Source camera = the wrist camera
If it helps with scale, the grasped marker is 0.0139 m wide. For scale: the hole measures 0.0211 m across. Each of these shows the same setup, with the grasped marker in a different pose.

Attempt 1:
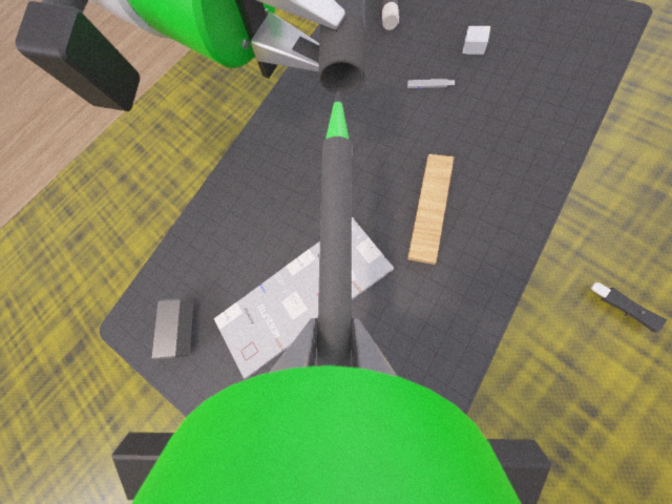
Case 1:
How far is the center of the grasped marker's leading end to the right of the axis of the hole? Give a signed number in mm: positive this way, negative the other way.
-1.6

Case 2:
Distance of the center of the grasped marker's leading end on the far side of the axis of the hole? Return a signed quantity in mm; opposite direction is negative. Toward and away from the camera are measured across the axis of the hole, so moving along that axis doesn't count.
-2.7

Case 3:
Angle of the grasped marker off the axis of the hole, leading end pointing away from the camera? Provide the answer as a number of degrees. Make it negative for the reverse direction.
5

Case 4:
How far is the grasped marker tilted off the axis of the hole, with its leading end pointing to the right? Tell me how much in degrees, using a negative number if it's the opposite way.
0
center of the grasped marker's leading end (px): x=338, y=92
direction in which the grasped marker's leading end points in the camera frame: [0.01, -0.98, 0.20]

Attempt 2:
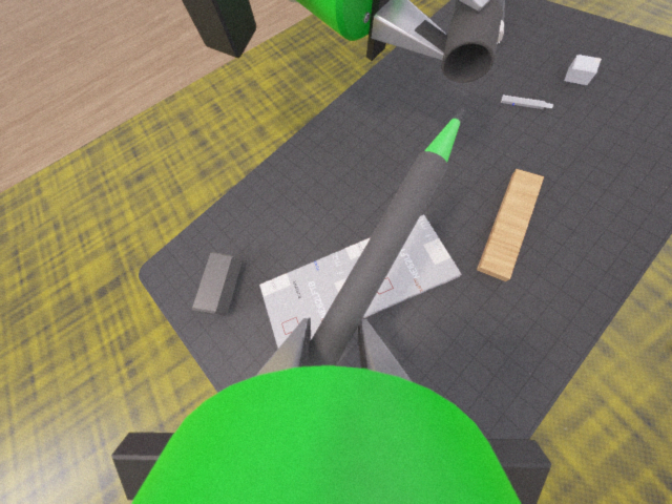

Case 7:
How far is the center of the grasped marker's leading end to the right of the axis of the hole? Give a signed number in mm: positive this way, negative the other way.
2.2

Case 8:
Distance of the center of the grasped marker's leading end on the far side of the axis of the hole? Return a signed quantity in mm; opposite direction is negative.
-4.2

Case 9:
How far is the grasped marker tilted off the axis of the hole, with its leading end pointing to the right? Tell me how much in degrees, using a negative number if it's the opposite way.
16
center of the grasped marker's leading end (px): x=462, y=109
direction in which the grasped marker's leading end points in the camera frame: [0.51, -0.85, 0.11]

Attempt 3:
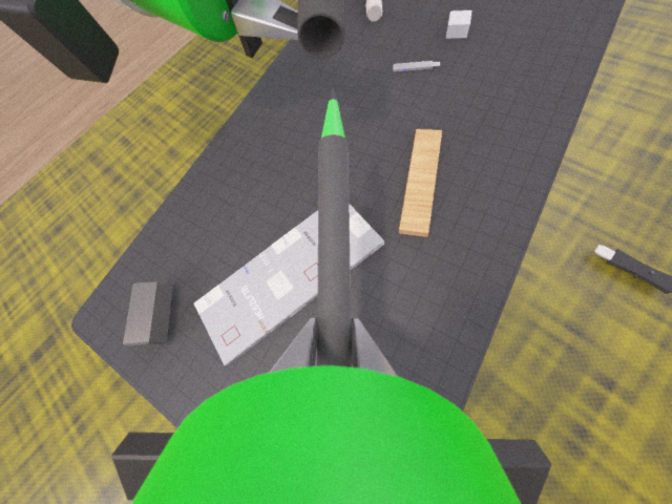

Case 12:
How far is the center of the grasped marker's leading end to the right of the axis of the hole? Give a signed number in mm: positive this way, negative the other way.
5.8

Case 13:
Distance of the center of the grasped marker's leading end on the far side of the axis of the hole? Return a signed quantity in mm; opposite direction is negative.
2.3

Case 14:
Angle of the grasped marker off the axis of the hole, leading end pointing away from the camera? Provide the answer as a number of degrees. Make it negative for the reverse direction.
0

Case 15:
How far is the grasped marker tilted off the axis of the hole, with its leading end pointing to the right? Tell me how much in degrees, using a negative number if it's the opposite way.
0
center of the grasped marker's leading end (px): x=332, y=89
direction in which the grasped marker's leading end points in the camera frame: [-0.01, -0.98, 0.19]

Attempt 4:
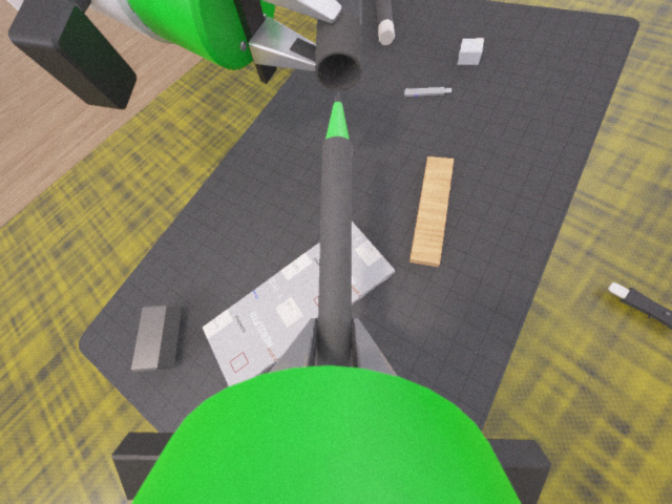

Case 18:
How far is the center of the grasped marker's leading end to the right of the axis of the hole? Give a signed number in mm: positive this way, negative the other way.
0.0

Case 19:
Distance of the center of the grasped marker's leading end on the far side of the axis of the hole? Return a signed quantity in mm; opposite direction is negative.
0.0

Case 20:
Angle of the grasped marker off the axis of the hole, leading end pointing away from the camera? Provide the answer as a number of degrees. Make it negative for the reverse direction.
0

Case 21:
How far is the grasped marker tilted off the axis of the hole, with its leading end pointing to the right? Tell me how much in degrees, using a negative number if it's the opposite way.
0
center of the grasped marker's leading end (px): x=338, y=92
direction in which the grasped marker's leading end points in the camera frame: [0.01, -0.98, 0.20]

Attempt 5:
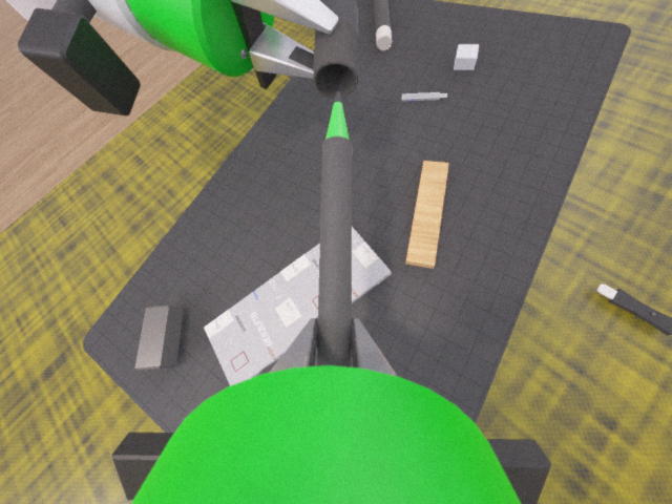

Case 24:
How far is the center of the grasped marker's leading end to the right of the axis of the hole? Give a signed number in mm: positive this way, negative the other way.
1.3

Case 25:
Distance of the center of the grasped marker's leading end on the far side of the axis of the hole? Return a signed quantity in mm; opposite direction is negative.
-4.9

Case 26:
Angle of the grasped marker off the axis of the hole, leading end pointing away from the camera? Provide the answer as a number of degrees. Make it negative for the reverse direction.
0

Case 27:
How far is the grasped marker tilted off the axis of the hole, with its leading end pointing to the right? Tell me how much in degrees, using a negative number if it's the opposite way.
0
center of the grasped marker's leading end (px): x=338, y=92
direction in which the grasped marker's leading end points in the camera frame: [0.01, -0.98, 0.20]

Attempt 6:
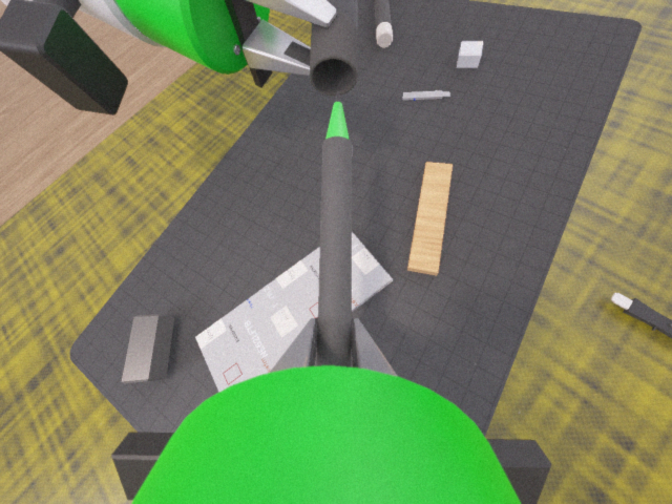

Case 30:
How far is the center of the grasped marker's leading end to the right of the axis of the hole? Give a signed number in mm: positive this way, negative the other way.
2.4

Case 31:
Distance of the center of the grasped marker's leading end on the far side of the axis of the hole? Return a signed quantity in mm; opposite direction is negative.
2.6

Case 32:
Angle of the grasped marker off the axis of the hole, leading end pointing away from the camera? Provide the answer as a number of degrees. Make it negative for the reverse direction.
0

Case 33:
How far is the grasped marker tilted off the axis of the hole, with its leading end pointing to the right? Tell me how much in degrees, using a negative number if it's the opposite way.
0
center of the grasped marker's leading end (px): x=338, y=92
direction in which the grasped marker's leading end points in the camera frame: [0.01, -0.98, 0.20]

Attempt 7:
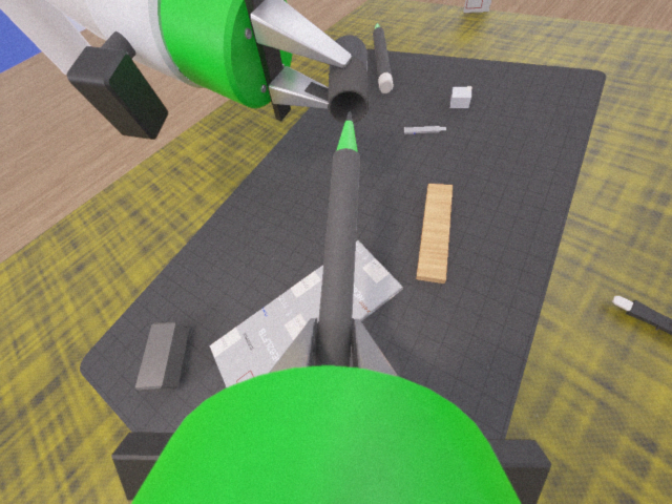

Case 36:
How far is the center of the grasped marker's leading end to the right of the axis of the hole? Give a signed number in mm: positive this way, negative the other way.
0.8

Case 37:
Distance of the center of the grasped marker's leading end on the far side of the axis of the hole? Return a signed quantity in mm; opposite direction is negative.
-5.3

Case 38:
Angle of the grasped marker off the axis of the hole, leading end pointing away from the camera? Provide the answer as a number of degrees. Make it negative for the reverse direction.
-1

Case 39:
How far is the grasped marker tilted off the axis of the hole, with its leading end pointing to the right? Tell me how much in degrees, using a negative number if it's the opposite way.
3
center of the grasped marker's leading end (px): x=349, y=112
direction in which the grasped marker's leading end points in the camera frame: [0.07, -0.94, 0.32]

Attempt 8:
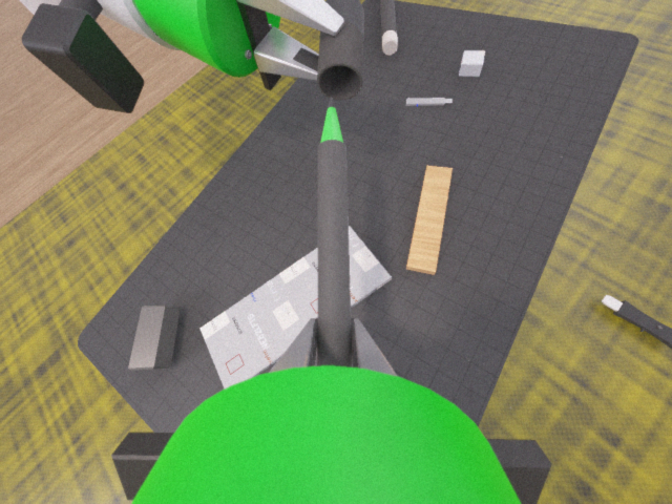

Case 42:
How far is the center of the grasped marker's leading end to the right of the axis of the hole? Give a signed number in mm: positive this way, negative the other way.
-3.9

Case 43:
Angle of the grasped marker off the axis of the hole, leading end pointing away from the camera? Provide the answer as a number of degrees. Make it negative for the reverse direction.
1

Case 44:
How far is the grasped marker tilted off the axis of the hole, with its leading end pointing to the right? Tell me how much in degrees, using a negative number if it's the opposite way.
-3
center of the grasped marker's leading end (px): x=331, y=98
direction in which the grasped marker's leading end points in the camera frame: [-0.01, -0.97, 0.24]
